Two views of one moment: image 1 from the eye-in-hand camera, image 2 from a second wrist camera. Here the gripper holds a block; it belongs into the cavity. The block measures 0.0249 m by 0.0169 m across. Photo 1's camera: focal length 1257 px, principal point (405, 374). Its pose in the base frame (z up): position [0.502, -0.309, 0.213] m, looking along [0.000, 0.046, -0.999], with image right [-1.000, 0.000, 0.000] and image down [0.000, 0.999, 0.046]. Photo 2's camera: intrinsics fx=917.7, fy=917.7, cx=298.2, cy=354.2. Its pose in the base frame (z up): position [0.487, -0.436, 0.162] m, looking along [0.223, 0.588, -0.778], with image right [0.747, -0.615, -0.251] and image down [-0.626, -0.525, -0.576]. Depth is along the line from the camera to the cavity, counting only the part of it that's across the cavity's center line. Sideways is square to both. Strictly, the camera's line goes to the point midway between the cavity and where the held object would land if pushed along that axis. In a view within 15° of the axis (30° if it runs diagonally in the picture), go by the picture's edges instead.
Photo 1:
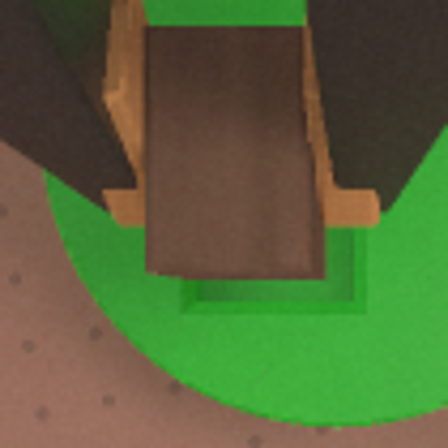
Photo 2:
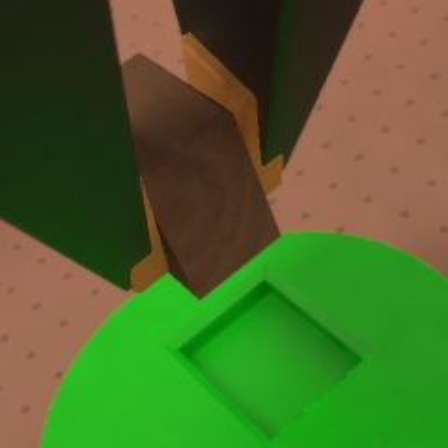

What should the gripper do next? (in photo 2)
It's lined up and straight, so guide it straight in.

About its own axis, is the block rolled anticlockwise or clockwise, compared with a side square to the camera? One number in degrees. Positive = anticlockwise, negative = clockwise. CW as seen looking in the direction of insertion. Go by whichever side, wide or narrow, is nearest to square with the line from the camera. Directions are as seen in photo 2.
17
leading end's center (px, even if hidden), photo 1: (257, 177)
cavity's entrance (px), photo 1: (273, 193)
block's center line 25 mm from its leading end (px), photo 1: (228, 150)
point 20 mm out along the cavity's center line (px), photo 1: (257, 178)
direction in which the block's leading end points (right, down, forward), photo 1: [0.00, -0.05, 1.00]
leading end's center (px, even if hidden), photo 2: (199, 236)
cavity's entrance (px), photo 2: (264, 347)
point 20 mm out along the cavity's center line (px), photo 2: (232, 281)
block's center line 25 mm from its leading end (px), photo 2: (141, 119)
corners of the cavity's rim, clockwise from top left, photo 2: (173, 343), (262, 272), (361, 352), (266, 433)
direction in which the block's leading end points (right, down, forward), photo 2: [0.25, 0.58, 0.78]
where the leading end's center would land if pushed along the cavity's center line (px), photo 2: (255, 349)
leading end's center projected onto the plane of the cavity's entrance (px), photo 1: (282, 201)

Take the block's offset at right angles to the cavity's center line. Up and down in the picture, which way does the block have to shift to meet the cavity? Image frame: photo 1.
Up

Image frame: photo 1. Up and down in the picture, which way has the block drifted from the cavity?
Down
